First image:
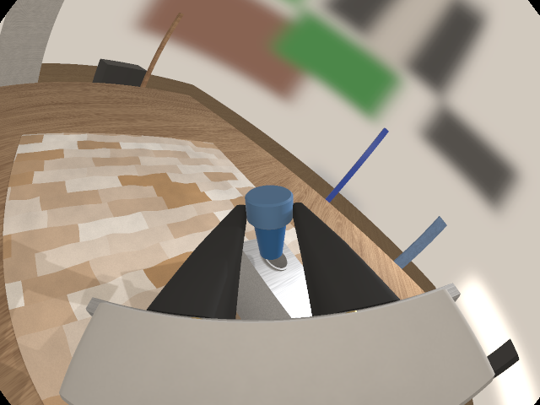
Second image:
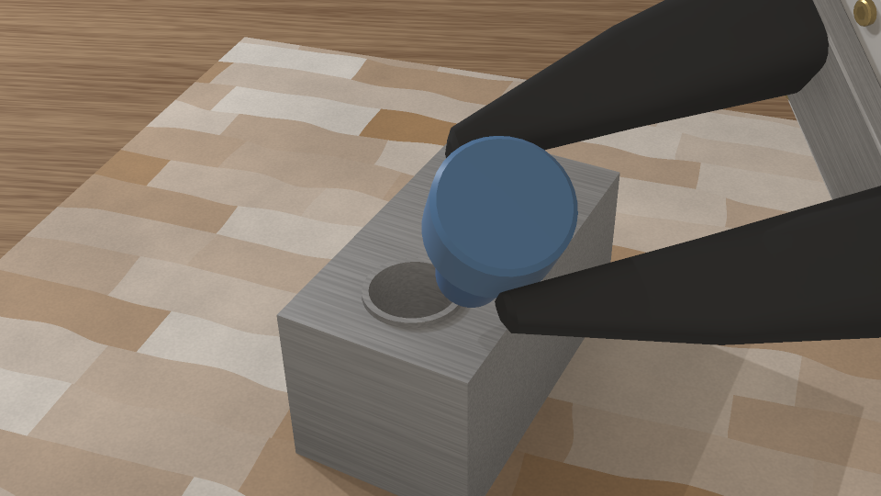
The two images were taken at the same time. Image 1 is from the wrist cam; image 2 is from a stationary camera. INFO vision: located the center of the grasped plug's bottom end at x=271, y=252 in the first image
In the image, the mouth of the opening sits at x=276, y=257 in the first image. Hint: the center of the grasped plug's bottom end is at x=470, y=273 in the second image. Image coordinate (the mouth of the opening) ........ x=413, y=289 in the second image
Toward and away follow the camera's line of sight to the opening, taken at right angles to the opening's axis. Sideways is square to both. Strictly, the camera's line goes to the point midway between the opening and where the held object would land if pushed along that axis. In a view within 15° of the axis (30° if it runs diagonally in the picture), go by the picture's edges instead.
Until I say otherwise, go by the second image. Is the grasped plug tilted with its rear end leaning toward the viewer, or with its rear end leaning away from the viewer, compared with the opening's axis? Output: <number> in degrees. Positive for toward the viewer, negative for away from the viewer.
34
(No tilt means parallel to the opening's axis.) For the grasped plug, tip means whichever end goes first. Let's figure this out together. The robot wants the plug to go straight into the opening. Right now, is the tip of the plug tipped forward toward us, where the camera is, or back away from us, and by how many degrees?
Back away from us, 34 degrees.
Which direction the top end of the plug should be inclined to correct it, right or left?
It should be inclined to the left.
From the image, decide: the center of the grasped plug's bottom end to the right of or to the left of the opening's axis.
right
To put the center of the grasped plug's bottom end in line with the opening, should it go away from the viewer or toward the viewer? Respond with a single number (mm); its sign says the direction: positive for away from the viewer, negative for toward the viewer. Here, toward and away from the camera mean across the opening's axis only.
7.2
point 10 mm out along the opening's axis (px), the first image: x=284, y=248
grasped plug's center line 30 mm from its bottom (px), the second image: x=495, y=222
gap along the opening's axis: 9.6 mm
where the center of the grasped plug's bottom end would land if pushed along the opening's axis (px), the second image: x=470, y=310
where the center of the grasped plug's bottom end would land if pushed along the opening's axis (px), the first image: x=263, y=260
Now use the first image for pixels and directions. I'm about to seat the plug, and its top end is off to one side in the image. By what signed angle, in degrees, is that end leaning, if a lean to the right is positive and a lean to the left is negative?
-32°
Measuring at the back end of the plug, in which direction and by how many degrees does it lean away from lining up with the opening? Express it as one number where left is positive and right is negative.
+32°
